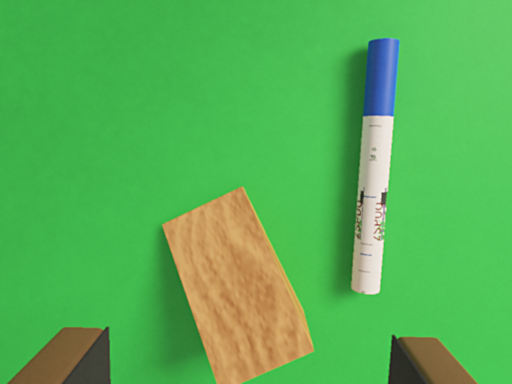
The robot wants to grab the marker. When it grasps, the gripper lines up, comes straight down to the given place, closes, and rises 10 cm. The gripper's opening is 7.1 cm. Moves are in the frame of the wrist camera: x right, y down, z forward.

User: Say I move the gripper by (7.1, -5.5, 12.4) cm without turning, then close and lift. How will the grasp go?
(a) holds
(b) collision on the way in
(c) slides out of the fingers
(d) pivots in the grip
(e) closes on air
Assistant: a
